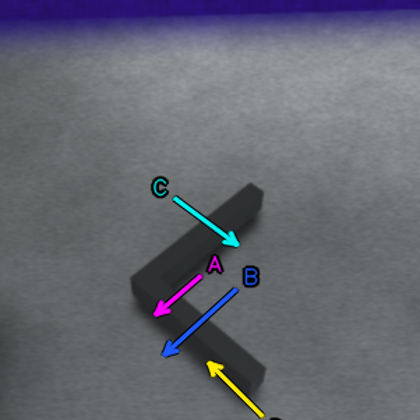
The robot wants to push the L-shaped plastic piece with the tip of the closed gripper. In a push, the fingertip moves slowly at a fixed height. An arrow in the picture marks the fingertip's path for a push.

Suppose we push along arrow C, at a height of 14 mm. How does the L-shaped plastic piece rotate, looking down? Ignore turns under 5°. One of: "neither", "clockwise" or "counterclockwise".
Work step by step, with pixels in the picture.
The push goes from (175, 198) to (236, 244).
In the picture, it goes mostly right.
The center of mass is at (201, 278).
The push's line passes above the center of mass.
Pushing right, above the center of mass, turns it clockwise.
Answer: clockwise
